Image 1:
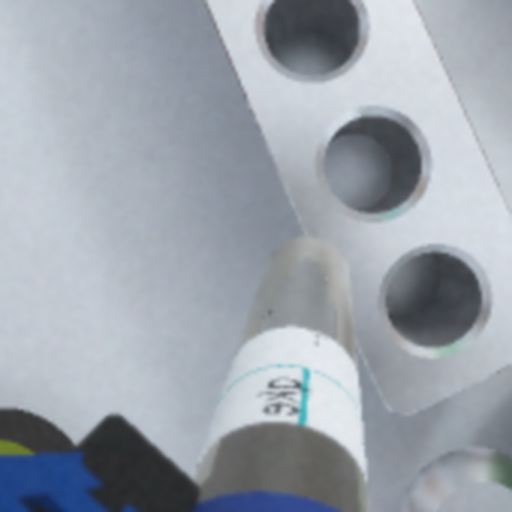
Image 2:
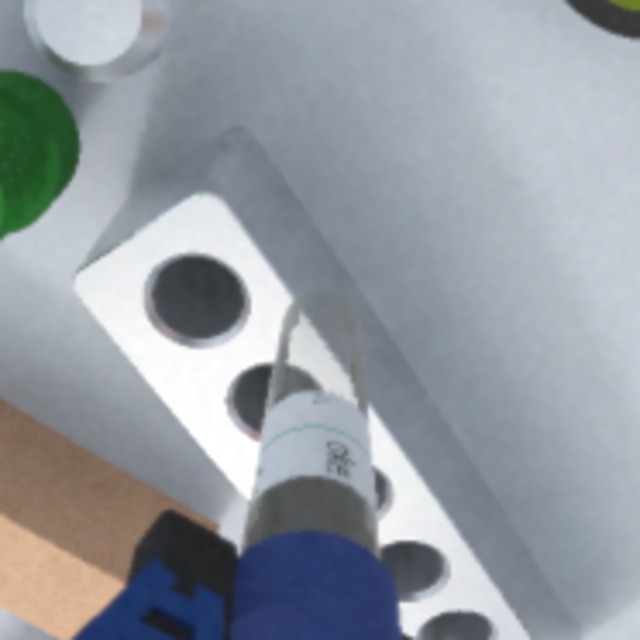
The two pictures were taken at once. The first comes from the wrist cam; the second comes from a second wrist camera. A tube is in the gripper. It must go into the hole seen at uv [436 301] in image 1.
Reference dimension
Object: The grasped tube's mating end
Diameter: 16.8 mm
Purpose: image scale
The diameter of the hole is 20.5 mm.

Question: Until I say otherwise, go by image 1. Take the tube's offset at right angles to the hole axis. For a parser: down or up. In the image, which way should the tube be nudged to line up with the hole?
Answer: down
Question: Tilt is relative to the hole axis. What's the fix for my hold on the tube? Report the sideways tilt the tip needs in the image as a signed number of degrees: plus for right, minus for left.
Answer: -3°
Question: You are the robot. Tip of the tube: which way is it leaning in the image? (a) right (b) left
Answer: a
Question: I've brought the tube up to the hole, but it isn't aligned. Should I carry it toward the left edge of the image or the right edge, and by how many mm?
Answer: The right edge, 26.7 mm
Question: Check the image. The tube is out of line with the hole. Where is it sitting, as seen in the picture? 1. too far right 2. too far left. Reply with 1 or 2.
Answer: 2
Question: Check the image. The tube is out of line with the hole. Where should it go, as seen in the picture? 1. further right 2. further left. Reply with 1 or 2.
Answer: 1
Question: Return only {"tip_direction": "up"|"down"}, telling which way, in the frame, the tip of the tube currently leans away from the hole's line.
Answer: {"tip_direction": "up"}
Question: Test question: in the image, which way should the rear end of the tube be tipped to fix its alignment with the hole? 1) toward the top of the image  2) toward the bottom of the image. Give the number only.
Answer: 1
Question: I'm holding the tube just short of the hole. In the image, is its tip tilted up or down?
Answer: Up
